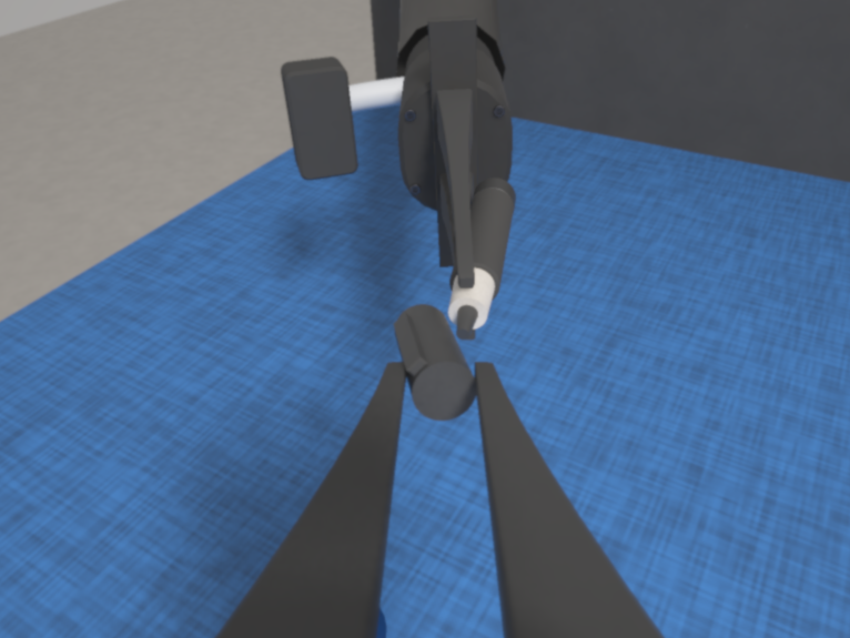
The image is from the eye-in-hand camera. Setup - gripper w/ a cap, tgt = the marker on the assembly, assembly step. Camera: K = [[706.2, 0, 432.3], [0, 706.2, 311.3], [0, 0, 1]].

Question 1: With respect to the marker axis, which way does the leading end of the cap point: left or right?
Left

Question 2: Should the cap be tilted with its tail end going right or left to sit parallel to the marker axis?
Left

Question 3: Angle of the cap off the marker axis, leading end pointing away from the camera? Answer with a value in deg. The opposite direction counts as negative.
18.2

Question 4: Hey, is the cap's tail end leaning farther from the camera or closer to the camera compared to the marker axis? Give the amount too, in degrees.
18.2° closer

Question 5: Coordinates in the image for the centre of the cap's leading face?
[421, 329]

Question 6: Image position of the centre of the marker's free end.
[462, 334]

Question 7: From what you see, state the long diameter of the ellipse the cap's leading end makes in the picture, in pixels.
54

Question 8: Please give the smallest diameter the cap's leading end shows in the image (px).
49

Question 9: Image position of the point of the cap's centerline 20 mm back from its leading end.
[432, 359]

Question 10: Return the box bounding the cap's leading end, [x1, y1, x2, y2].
[394, 303, 447, 353]

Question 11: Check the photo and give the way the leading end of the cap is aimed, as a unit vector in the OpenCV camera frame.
[-0.16, -0.35, 0.92]

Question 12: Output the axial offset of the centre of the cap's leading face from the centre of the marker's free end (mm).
3.0

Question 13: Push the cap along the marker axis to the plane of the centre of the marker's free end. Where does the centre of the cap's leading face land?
[423, 322]

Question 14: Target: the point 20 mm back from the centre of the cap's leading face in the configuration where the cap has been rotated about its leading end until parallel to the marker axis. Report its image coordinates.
[406, 375]
